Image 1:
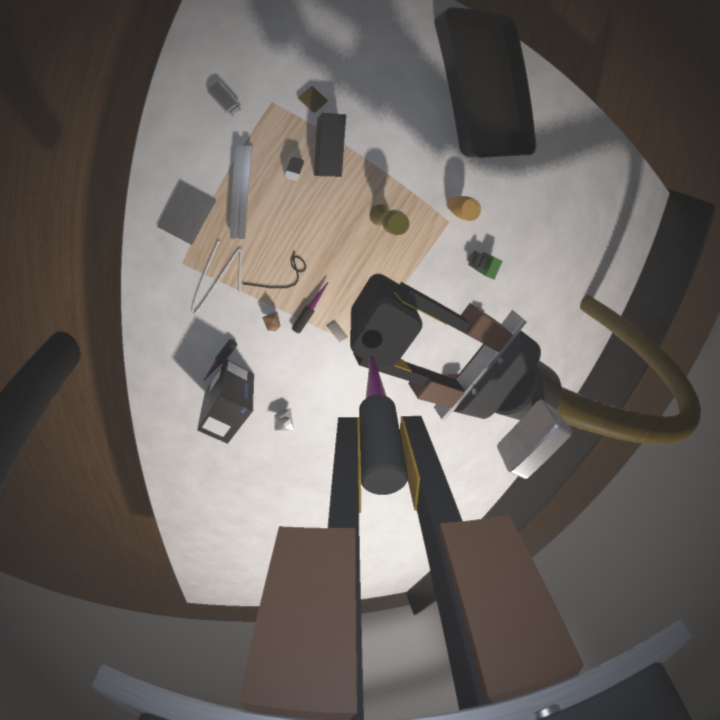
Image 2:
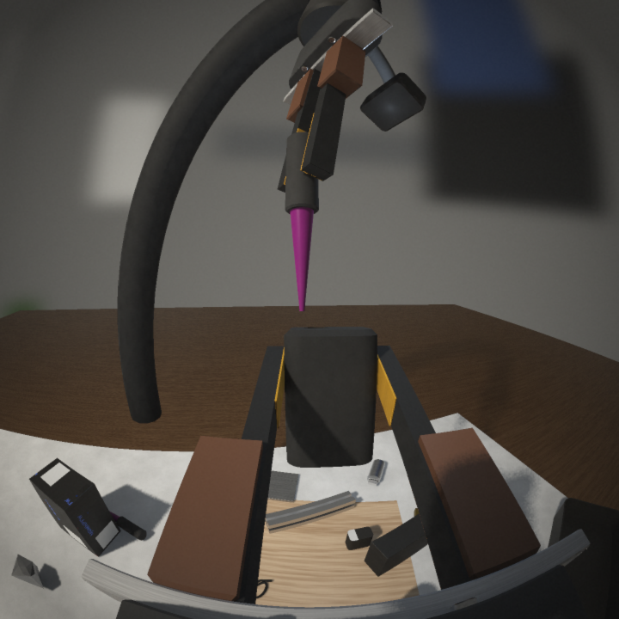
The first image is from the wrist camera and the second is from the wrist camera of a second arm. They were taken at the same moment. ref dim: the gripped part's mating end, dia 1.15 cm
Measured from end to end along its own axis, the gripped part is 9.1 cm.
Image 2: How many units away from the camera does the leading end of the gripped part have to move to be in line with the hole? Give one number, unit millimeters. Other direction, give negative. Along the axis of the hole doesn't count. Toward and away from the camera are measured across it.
+3.6
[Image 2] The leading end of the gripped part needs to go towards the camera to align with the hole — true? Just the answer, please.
no
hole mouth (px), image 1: [372, 339]
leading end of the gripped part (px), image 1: [371, 357]
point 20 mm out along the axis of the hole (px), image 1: [374, 355]
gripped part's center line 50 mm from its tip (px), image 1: [377, 411]
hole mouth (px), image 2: [316, 327]
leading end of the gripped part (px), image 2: [302, 311]
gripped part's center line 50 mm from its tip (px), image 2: [301, 207]
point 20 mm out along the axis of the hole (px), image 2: [316, 285]
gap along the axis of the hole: 7.8 mm
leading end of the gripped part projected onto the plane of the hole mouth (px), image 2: [302, 328]
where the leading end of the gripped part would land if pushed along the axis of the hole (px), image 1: [371, 350]
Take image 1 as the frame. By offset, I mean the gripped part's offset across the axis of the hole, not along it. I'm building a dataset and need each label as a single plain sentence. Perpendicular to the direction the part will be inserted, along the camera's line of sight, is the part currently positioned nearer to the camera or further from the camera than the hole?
It is positioned further from the camera.
